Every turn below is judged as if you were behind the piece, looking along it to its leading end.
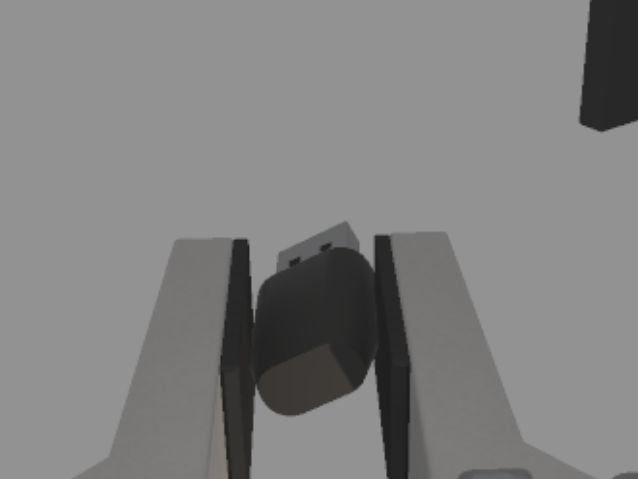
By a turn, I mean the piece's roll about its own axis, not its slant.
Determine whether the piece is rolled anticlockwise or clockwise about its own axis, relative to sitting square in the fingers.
Anticlockwise
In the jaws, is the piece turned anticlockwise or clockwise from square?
Anticlockwise
